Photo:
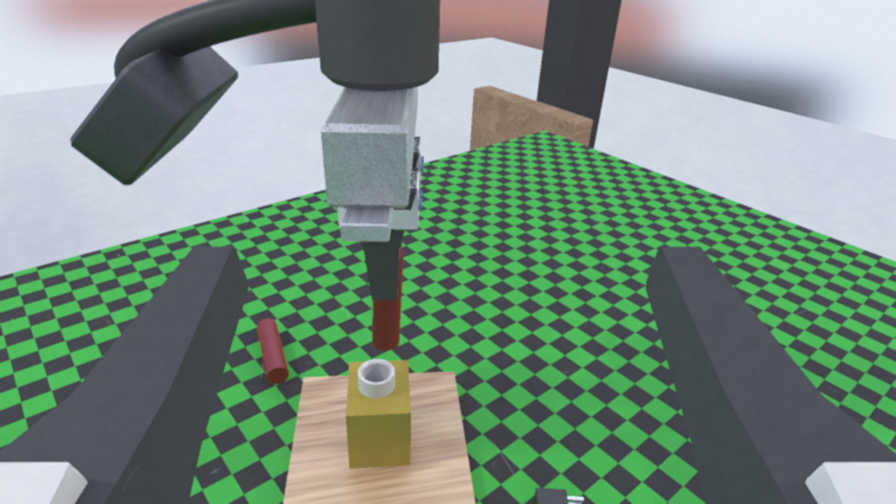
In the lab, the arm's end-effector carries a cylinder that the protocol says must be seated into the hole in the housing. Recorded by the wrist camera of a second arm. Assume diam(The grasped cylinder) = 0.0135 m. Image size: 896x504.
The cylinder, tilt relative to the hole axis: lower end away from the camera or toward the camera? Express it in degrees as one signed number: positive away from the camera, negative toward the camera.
1

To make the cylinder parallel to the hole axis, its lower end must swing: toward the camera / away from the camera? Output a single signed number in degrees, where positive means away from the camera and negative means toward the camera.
-1
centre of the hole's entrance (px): (376, 371)
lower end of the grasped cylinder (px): (385, 341)
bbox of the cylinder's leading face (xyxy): [372, 332, 399, 350]
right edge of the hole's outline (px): (390, 370)
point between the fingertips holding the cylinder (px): (386, 284)
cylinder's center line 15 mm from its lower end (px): (386, 317)
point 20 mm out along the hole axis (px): (375, 340)
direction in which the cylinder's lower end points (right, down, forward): [-0.08, 0.84, 0.53]
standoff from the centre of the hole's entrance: 19.4 mm
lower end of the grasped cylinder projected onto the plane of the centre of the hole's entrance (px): (386, 371)
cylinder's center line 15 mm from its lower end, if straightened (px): (385, 316)
